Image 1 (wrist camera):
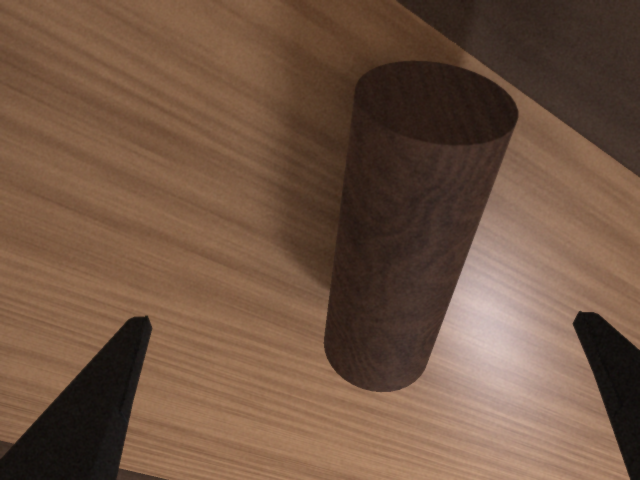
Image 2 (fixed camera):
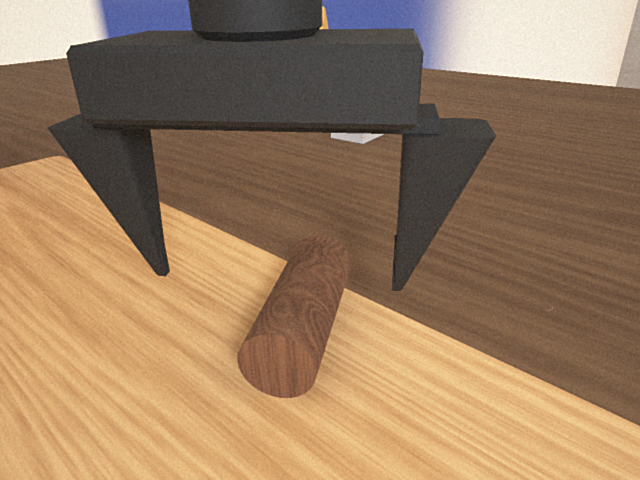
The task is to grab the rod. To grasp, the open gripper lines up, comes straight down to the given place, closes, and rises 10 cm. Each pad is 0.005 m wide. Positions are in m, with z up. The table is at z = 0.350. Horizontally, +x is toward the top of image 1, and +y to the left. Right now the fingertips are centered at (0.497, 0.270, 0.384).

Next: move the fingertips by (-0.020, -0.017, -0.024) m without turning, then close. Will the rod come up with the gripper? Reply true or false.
true

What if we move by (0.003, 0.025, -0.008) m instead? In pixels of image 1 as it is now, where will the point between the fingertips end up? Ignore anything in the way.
(260, 286)

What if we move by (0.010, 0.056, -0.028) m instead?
(145, 212)

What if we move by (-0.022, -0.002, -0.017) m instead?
(362, 317)

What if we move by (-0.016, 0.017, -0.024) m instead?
(296, 286)

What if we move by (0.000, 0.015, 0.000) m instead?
(299, 319)
